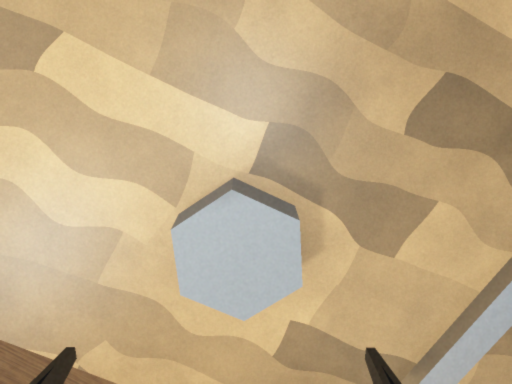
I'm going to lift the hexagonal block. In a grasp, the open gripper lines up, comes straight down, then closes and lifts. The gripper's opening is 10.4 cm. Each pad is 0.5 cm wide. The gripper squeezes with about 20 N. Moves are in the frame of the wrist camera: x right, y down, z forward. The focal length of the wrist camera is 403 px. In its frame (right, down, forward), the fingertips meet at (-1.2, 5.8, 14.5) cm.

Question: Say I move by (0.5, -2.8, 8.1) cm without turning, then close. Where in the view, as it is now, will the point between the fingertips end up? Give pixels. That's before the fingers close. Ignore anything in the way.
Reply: (243, 245)

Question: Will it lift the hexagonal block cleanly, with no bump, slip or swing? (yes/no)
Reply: yes

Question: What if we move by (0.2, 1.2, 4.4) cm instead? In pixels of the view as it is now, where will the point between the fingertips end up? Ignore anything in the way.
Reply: (234, 340)

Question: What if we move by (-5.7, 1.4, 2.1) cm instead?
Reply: (87, 365)

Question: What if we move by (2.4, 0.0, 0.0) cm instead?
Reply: (287, 353)
